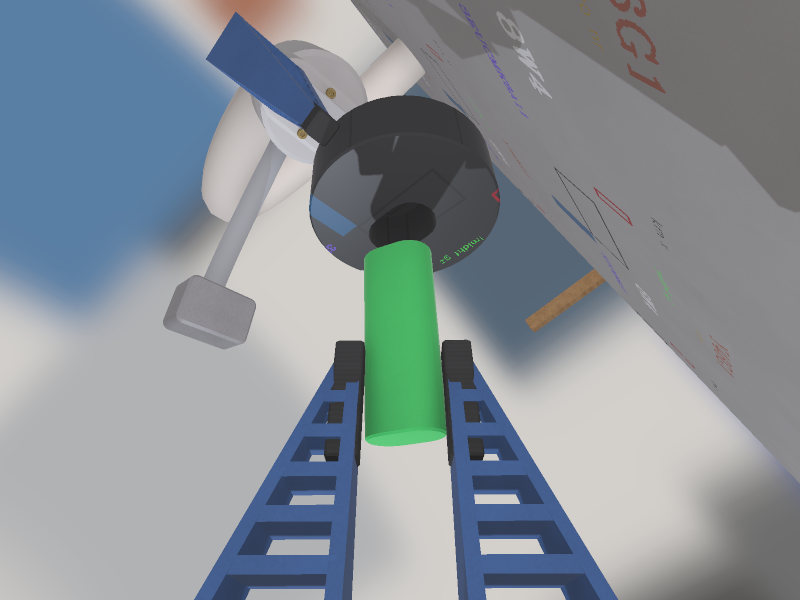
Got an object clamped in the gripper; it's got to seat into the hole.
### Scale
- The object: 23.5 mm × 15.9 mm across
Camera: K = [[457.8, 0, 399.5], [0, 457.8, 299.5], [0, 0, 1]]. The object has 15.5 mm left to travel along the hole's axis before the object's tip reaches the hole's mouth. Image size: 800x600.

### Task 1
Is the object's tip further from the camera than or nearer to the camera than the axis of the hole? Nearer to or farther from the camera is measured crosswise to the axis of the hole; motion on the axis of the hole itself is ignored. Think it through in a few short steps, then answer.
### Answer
Leading end at (397, 255), hole at (402, 228)
Gap along the axis ≈ 15.5 mm
Pushed straight in, it lands at (395, 224)
Its miss has a component of 4.9 px nearer to the camera
Scale that way ≈ 2.01 px/mm
Offset = 4.9 / 2.01 = 2.4 mm
Final answer: nearer

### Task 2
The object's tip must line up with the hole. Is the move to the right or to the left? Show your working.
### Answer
Leading end at (397, 255), hole at (402, 228)
Gap along the axis ≈ 15.5 mm
Pushed straight in, it lands at (395, 224)
Its miss has a component of 6.7 px to the left
Scale that way ≈ 2.76 px/mm
Offset = 6.7 / 2.76 = 2.4 mm
Final answer: right

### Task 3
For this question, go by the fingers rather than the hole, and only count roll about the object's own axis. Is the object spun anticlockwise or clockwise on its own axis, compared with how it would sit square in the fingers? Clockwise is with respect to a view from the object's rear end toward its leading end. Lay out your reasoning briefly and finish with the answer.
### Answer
Across its leading end, its midline runs from (368, 264) to (427, 246)
Square in the fingers, that would run from (365, 257) to (429, 254)
So it's rolled about 25° anticlockwise
Final answer: anticlockwise

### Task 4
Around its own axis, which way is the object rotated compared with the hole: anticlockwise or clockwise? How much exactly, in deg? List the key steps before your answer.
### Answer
Across its leading end, its midline runs from (368, 264) to (427, 246)
Matched to the hole, that would run from (374, 268) to (421, 241)
So it's rolled about 18° clockwise
Final answer: clockwise, 18°

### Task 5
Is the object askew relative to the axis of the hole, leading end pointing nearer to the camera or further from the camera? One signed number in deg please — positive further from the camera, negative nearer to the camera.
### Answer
-8

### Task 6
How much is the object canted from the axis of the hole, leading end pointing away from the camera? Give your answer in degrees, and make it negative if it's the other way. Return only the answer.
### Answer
-8
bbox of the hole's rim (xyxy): [368, 202, 436, 251]
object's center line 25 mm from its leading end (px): (400, 321)
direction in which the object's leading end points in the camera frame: [-0.04, -0.87, 0.49]
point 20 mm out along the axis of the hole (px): (405, 270)
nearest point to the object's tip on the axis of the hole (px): (404, 260)
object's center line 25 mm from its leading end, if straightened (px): (401, 316)
